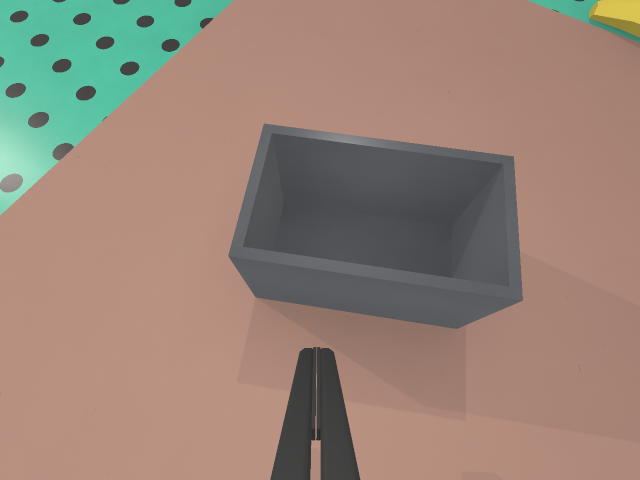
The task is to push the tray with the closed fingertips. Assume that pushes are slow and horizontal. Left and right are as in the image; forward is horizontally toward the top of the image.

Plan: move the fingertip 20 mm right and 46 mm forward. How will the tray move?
It slides along with almost no turn.

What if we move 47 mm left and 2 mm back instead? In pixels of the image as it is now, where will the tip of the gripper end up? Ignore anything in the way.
(169, 358)

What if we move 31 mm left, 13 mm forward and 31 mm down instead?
(240, 326)

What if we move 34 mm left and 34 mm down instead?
(232, 360)

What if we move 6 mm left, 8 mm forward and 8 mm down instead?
(298, 331)

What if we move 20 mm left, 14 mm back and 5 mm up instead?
(246, 401)

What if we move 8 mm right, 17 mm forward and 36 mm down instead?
(335, 318)

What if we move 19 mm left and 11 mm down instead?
(262, 355)
